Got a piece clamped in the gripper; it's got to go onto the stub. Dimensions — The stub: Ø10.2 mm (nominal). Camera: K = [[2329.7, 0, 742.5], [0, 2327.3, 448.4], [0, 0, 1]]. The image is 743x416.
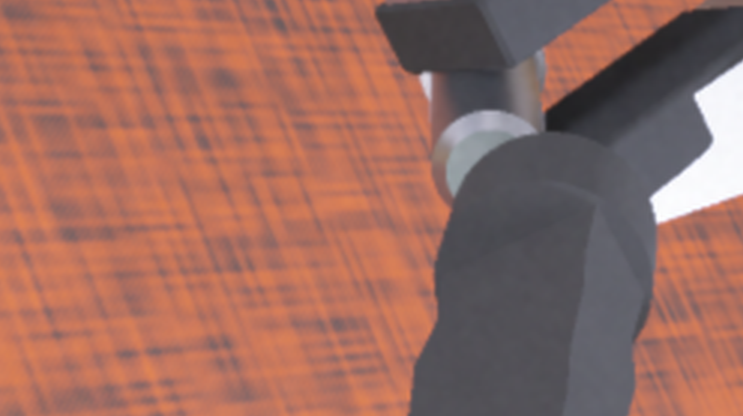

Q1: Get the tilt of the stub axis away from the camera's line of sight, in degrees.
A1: 19°
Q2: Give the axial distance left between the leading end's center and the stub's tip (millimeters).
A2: 23.5 mm
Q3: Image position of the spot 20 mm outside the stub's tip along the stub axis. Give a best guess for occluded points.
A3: (497, 257)
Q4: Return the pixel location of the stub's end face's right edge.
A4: (536, 168)
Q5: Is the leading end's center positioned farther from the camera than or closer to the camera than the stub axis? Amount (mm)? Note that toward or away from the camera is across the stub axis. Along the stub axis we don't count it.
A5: closer, 3.1 mm
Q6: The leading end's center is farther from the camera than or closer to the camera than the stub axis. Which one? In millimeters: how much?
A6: closer, 3.1 mm
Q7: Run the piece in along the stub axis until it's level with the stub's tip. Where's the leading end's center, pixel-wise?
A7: (540, 132)
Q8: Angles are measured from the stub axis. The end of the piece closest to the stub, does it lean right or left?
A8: It leans right.
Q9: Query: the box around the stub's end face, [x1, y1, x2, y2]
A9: [446, 129, 536, 214]
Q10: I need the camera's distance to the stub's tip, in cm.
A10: 20.2 cm
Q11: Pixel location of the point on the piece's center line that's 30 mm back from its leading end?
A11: (521, 394)
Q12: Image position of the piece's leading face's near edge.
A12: (544, 130)
